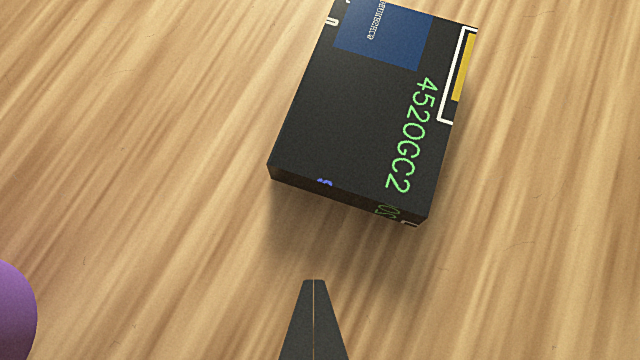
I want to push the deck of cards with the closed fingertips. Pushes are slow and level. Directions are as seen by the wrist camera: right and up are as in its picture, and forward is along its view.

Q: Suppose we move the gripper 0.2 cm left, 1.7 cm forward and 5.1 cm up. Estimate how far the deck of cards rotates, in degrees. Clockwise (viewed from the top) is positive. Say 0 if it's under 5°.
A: 11

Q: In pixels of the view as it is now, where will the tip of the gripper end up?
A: [308, 151]

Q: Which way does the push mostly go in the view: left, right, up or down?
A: up

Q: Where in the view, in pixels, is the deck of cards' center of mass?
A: [375, 102]
